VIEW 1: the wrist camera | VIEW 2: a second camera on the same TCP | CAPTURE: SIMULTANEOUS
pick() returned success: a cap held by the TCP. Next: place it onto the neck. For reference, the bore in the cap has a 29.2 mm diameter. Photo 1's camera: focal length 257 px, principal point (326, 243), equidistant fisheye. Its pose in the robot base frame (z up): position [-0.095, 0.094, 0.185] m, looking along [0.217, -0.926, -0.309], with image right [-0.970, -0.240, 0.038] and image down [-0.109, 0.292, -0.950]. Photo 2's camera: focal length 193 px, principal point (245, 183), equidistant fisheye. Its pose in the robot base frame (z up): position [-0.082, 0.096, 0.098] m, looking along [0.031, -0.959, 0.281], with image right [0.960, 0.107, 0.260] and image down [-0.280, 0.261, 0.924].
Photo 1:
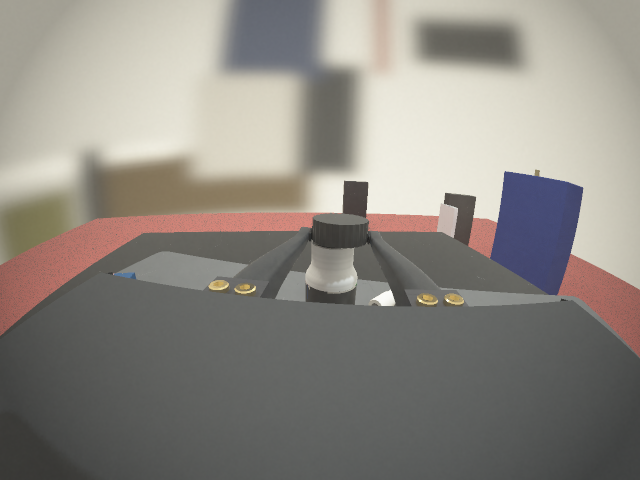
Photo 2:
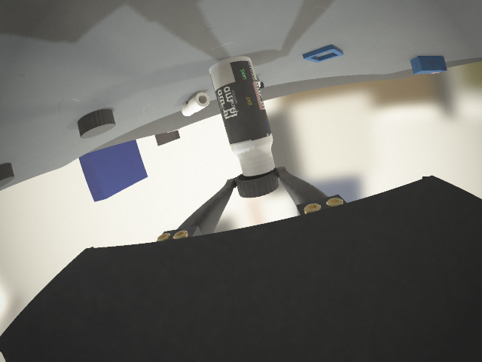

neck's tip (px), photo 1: (333, 241)
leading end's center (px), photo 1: (339, 239)
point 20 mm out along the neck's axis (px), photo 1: (334, 210)
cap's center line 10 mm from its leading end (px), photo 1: (340, 224)
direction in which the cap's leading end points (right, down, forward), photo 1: [-0.05, 0.95, 0.30]
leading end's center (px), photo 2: (255, 174)
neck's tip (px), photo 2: (259, 170)
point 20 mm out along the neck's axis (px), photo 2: (264, 192)
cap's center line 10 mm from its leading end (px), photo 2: (257, 185)
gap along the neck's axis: 0.002 m
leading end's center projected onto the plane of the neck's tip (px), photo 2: (254, 172)
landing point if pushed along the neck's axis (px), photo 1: (339, 242)
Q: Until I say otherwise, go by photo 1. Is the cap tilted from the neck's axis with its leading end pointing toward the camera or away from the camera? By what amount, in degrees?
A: toward, 1°
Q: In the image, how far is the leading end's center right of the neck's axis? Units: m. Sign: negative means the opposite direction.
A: +0.004
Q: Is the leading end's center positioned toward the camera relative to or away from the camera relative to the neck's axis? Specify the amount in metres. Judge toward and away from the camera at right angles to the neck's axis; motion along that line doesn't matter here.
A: 0.000 m
